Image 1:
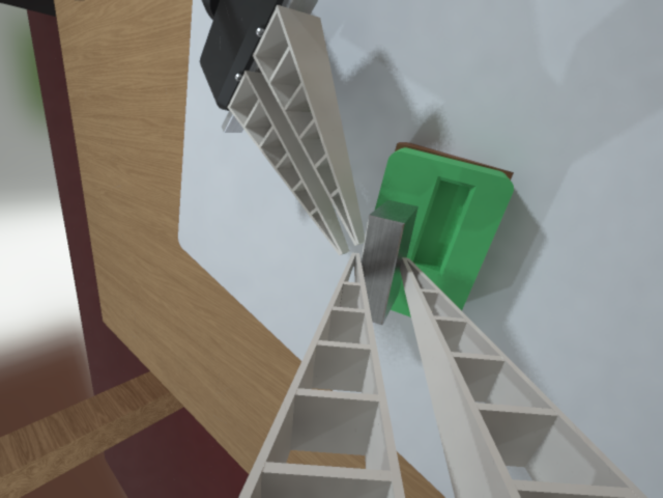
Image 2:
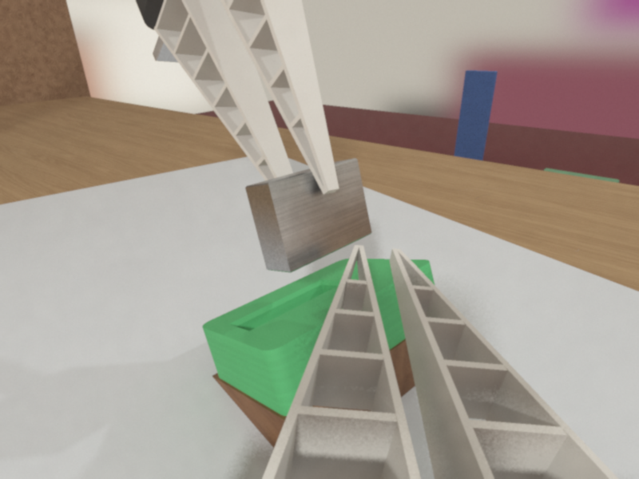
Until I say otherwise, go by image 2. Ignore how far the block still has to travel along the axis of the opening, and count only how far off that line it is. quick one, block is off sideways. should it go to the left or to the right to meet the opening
to the left
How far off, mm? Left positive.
-20.2 mm
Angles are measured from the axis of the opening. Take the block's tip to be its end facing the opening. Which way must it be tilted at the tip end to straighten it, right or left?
right
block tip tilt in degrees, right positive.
-2
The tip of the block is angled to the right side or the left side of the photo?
It is angled to the left side.
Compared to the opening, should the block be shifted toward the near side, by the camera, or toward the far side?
Toward the far side, 10.4 mm.
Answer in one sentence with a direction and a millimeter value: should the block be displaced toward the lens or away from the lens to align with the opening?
It should be displaced 10.4 mm away from the lens.
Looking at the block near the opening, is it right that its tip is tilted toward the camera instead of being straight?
No
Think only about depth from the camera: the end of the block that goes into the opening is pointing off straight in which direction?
Away from the camera
